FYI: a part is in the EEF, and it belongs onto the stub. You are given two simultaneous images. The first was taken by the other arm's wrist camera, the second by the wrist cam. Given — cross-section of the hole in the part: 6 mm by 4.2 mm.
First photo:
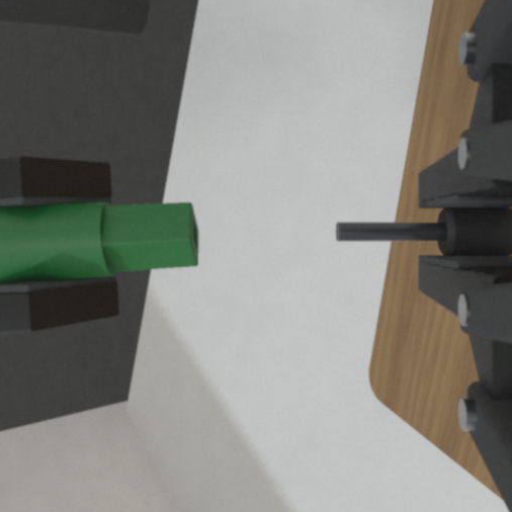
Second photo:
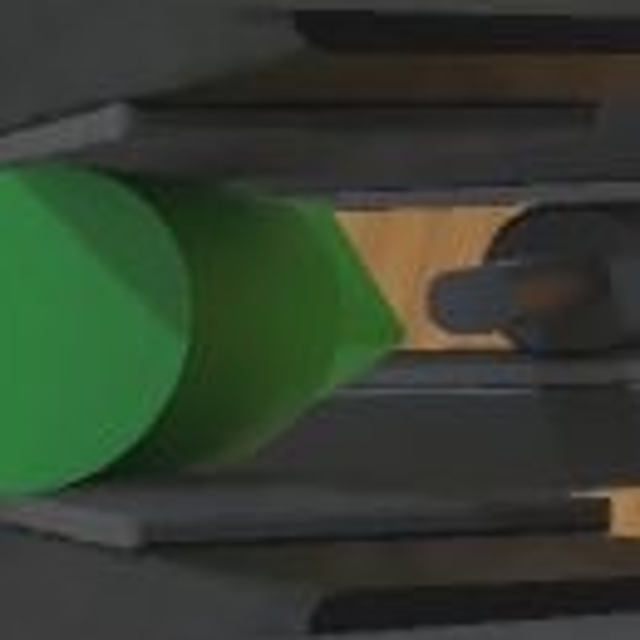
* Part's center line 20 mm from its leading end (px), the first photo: x=75, y=241
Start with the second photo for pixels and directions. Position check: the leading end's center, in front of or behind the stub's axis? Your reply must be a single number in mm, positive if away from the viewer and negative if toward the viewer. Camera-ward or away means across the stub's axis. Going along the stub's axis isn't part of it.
1.7
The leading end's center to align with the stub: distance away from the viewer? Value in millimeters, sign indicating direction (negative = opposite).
-1.7
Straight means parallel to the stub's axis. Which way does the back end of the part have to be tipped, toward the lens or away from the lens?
Away from the lens
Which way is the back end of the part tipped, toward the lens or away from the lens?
Toward the lens
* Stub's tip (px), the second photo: x=471, y=301
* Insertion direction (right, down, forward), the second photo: [0.39, -0.07, 0.92]
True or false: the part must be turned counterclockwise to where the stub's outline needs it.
False
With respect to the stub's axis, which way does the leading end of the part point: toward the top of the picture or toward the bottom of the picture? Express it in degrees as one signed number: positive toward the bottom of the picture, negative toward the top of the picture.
3
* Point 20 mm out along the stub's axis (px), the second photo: x=361, y=325
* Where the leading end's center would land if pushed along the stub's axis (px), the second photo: x=440, y=293
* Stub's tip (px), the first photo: x=337, y=231
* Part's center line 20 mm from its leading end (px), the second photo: x=157, y=326
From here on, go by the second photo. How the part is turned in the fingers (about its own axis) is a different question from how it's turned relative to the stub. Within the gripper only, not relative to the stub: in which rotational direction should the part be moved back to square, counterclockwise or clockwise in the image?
Clockwise
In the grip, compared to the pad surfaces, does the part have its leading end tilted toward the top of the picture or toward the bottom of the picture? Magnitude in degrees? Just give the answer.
0 deg
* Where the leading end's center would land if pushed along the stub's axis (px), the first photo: x=338, y=234
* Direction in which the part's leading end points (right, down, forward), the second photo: [0.34, -0.01, 0.94]
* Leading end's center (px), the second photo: x=288, y=323
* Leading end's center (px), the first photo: x=195, y=234
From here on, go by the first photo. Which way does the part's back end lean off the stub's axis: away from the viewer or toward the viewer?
Away
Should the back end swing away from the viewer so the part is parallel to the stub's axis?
No
